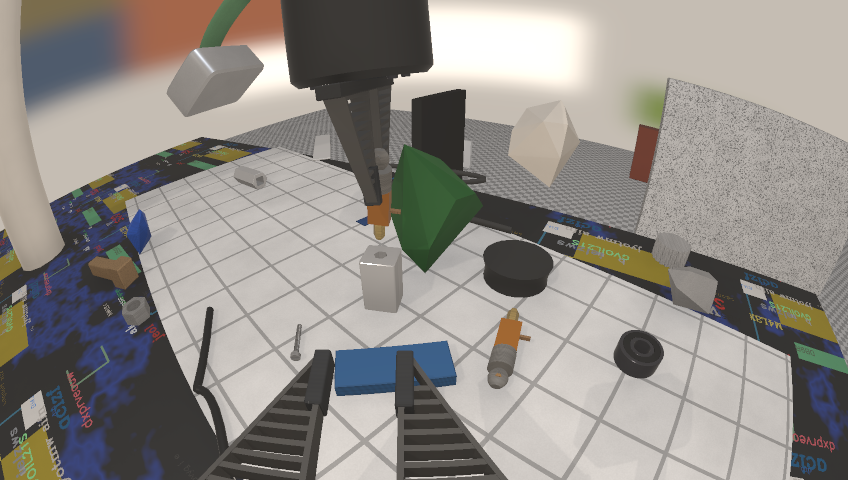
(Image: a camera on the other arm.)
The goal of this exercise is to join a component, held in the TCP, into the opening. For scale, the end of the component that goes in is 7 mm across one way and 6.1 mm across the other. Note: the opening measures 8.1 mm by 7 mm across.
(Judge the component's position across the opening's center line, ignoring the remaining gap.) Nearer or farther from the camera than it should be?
farther
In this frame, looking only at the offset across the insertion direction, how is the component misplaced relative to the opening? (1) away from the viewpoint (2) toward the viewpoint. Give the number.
1
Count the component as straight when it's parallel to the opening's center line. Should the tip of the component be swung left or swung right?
It should be swung right.
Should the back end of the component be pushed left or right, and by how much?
Left, 3°
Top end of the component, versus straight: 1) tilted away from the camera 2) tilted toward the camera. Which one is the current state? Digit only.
2
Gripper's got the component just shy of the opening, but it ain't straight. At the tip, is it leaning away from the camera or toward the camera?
Away
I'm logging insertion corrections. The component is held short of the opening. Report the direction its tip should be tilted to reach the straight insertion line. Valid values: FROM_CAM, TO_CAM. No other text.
TO_CAM
